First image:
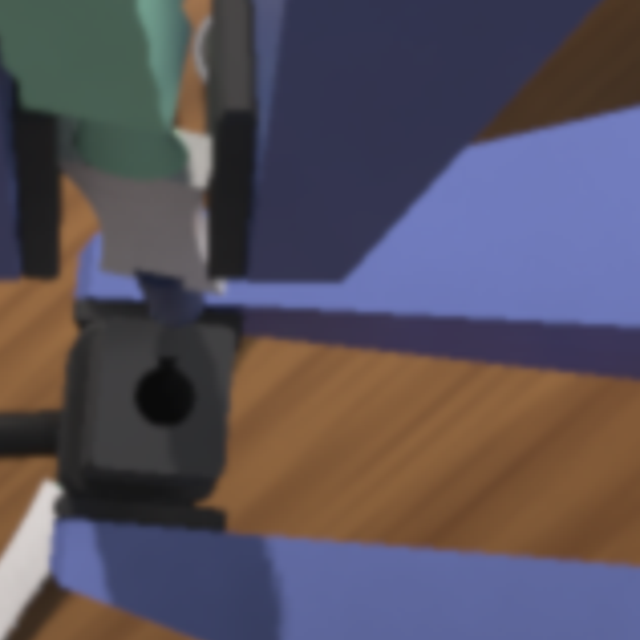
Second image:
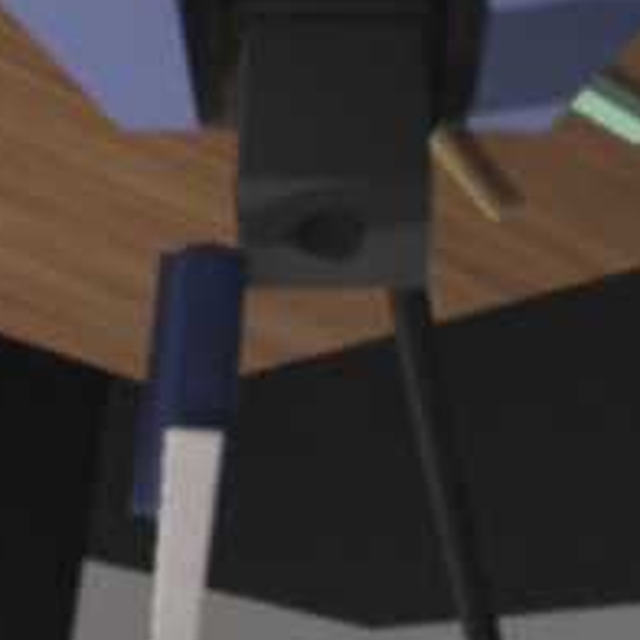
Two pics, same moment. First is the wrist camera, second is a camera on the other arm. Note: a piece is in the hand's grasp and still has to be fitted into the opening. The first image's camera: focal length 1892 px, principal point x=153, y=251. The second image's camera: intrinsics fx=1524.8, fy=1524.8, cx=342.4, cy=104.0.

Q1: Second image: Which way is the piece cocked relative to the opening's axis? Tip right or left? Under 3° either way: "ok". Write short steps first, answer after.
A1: Tip at x=210, y=259
20 mm back along its center line: x=180, y=577
If it were straight, that would be at x=188, y=550
The difference has a component of 8.9 px left
At about 18.32 px/mm, that's 8.9 / 18.32 = 0.5 mm
Its back end leans asin(0.5 / 20) = 1° that way, so its tip points right
=> ok

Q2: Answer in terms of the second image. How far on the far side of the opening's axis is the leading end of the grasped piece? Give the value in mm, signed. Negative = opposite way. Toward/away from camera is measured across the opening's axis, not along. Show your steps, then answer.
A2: Tip at x=210, y=259, opening at x=333, y=235
Gap along the axis ≈ 1.9 mm
Pushed straight in, it lands at x=212, y=236
Its miss has a component of 4.9 px away from the camera
Scale that way ≈ 10.04 px/mm
Offset = 4.9 / 10.04 = 0.5 mm
=> +0.5

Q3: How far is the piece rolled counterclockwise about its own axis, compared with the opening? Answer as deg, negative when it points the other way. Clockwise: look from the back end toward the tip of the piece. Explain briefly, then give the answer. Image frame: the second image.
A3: Across its tip, its midline runs from x=166, y=255 to x=254, y=263
Matched to the opening, that would run from x=166, y=258 to x=254, y=261
So it's rolled about 7° clockwise
=> -7

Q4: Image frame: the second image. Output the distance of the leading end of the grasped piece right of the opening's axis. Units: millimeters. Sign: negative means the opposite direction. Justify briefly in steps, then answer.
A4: Tip at x=210, y=259, opening at x=333, y=235
Gap along the axis ≈ 1.9 mm
Pushed straight in, it lands at x=212, y=236
Its miss has a component of 121.3 px left
Scale that way ≈ 15.66 px/mm
Offset = 121.3 / 15.66 = 7.7 mm
=> -7.7

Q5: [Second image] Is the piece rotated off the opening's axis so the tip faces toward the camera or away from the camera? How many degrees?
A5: Toward, 11°

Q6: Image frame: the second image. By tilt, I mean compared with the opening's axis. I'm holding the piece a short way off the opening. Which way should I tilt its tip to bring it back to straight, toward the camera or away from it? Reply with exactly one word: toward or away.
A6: away
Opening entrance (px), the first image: x=164, y=396
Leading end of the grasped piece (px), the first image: x=175, y=299
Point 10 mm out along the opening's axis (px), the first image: x=179, y=383
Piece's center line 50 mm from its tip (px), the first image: x=123, y=120
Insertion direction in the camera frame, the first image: [-0.11, 0.17, 0.98]
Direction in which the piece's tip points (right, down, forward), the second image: [0.03, -0.83, 0.56]
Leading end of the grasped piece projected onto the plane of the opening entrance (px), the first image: x=172, y=302

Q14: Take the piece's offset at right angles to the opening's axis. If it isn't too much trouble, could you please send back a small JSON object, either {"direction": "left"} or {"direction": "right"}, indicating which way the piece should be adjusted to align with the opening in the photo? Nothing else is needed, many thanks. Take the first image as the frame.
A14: {"direction": "left"}

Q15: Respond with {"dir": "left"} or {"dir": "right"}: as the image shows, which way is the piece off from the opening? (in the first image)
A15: {"dir": "right"}
